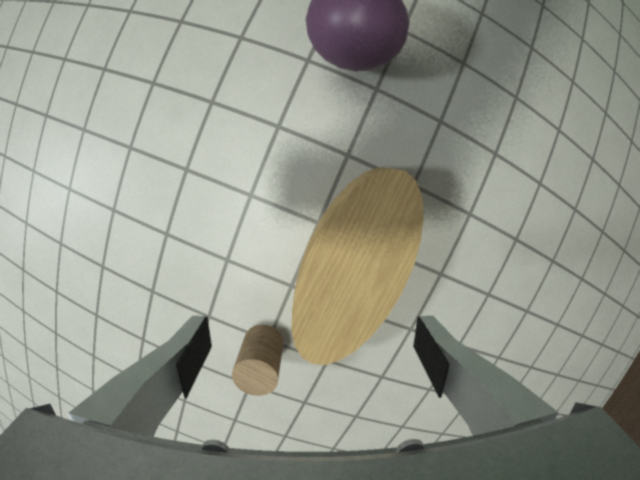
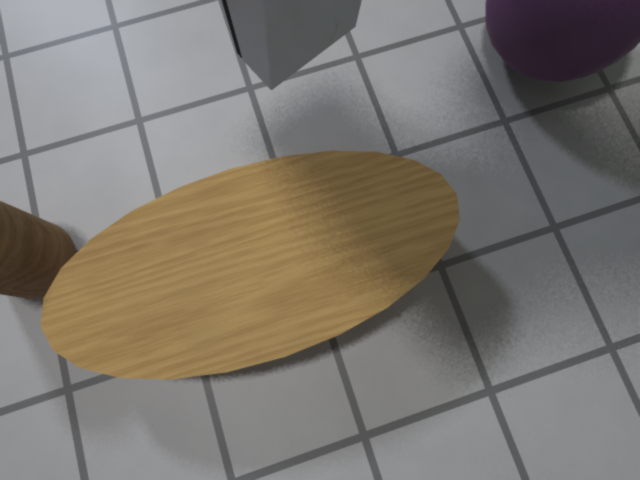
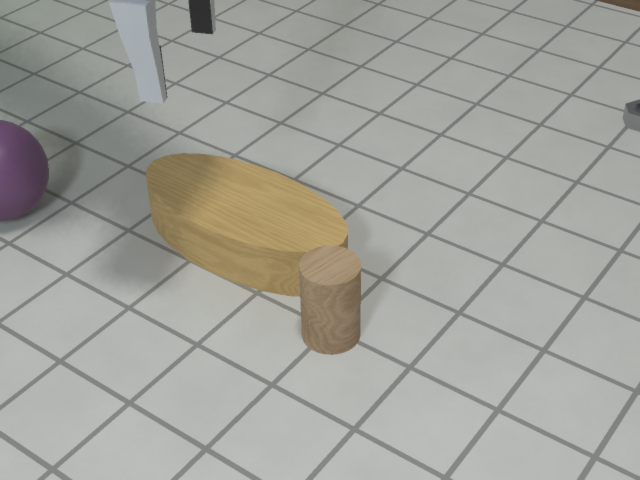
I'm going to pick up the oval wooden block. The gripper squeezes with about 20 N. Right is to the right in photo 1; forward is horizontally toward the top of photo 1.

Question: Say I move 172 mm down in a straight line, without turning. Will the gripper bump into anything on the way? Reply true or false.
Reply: true
